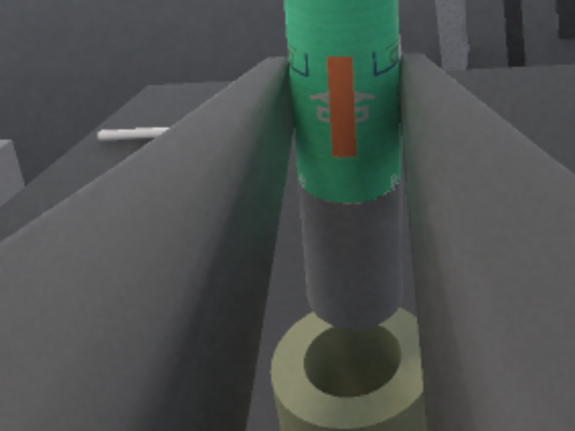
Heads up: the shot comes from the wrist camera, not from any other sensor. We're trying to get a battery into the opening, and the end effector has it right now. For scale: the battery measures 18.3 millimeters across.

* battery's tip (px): (355, 292)
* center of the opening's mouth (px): (352, 356)
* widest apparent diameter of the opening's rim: 99 px
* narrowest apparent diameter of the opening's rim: 75 px
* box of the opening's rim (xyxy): [303, 321, 401, 397]
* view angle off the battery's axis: 47°
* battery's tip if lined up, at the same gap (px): (344, 304)
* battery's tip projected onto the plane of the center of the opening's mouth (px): (362, 343)
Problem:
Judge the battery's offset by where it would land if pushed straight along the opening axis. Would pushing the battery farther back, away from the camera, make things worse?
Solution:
Yes
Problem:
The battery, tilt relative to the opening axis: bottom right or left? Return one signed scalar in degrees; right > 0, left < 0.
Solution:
-5
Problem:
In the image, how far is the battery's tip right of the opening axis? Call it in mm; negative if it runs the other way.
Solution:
+2.4
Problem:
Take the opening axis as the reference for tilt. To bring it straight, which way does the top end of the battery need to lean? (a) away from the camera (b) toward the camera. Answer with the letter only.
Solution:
a
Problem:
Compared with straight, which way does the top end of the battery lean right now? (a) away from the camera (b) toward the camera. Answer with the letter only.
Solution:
b
